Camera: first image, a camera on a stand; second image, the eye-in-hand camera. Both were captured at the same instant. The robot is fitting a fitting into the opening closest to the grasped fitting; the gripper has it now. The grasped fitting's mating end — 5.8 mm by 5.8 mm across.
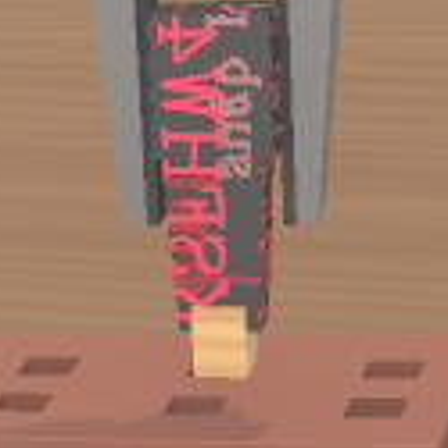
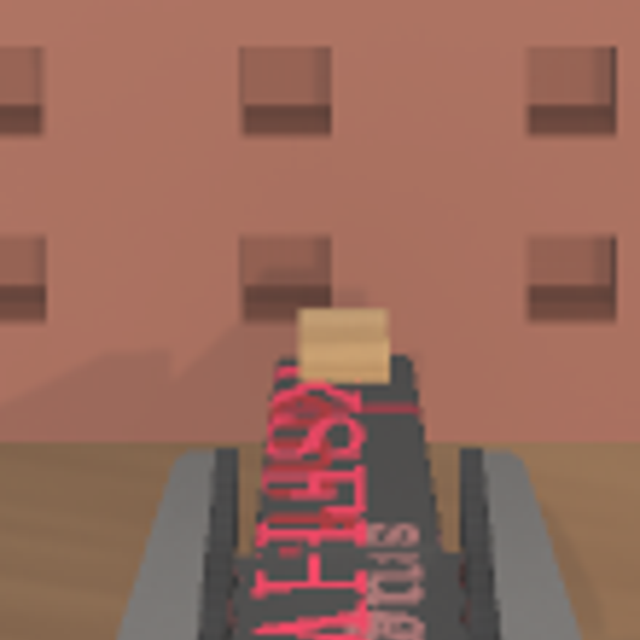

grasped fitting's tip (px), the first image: (225, 368)
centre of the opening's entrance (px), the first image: (195, 405)
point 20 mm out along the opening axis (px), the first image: (188, 234)
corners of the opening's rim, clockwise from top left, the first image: (173, 395), (228, 396), (218, 414), (162, 413)
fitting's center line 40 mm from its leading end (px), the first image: (212, 19)
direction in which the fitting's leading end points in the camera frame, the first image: [0.12, 0.91, 0.41]
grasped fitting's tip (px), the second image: (343, 348)
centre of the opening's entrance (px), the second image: (286, 279)
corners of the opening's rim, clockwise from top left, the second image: (241, 234), (331, 234), (331, 323), (241, 323)
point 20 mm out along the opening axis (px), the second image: (278, 440)
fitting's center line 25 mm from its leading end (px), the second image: (348, 596)
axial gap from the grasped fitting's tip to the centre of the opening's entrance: 5.2 mm
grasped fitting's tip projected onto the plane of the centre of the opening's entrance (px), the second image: (343, 309)
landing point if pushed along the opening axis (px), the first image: (227, 412)
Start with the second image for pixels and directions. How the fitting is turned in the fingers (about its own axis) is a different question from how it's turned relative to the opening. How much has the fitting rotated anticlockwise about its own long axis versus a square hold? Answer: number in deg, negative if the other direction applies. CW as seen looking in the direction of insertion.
0
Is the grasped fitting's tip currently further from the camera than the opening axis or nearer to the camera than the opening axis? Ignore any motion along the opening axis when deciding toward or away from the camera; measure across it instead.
further
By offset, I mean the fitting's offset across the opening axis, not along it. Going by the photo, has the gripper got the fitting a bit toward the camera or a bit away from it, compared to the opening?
A bit away from the camera, 2.0 mm.
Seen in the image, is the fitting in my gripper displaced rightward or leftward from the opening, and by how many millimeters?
Rightward, 4.0 mm
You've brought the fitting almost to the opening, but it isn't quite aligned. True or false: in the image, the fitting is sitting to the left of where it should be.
False
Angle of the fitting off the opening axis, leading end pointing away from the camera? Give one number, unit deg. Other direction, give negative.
-3
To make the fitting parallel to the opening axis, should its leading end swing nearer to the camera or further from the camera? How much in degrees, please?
further, 3°
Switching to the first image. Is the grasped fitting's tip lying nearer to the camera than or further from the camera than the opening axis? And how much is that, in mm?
nearer, 2.9 mm
